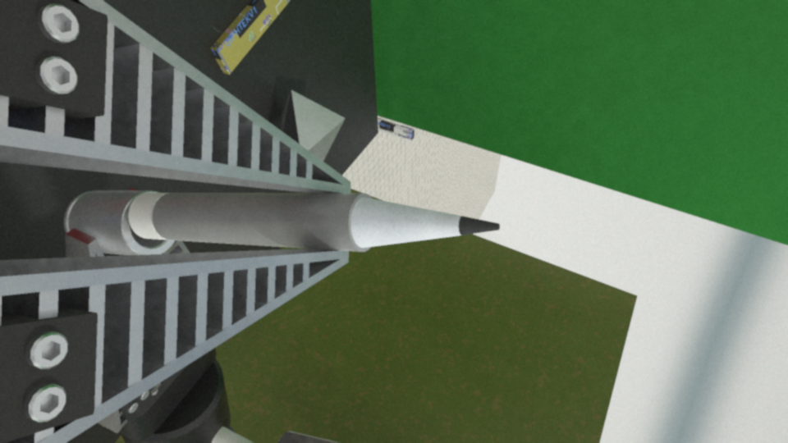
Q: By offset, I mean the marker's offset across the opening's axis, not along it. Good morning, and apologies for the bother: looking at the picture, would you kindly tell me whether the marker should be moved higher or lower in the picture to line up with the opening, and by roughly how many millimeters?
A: Lower, by 3.4 mm

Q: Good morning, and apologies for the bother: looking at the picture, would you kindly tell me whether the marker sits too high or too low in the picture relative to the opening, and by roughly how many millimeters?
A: Too high, by 3.4 mm

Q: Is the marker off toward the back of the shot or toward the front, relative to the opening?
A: Toward the front

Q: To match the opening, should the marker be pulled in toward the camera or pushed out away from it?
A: Pushed out

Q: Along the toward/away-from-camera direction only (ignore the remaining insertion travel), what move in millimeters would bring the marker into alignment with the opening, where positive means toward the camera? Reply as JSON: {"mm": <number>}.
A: {"mm": -3.7}
